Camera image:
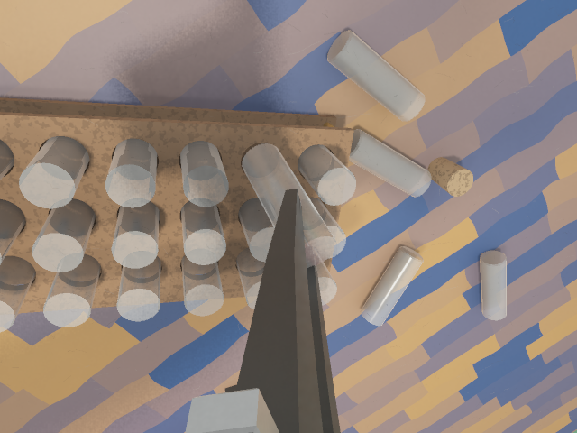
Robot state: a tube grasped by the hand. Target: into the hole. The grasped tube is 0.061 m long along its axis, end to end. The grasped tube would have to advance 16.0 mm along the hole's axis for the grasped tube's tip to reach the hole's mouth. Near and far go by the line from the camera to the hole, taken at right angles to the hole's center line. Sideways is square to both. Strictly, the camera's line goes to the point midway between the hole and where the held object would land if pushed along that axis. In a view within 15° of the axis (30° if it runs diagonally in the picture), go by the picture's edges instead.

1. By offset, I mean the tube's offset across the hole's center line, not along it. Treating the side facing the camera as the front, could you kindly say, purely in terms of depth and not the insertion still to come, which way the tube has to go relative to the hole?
Toward the back
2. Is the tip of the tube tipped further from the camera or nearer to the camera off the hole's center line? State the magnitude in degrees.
Nearer, 23 degrees
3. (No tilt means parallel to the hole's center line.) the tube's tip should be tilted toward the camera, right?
no
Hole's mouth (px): [260, 162]
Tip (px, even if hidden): [260, 158]
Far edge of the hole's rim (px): [270, 178]
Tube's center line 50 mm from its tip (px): [303, 232]
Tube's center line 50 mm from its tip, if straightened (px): [284, 201]
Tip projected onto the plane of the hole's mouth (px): [254, 148]
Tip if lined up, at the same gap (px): [267, 173]
